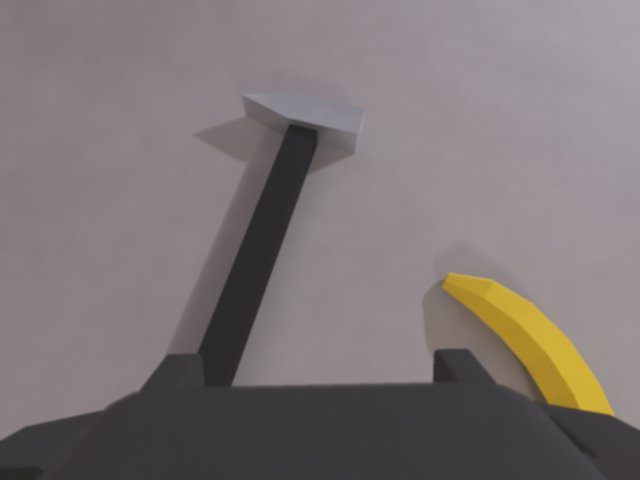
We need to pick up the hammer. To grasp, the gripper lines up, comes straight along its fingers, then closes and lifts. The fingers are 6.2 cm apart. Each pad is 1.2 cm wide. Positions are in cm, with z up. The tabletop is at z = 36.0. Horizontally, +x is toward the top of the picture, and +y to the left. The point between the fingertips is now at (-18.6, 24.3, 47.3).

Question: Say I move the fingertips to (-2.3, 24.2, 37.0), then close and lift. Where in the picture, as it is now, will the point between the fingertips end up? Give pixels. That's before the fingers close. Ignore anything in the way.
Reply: (321, 136)

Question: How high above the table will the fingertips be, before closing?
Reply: 1.0 cm

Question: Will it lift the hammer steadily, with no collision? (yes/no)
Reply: yes
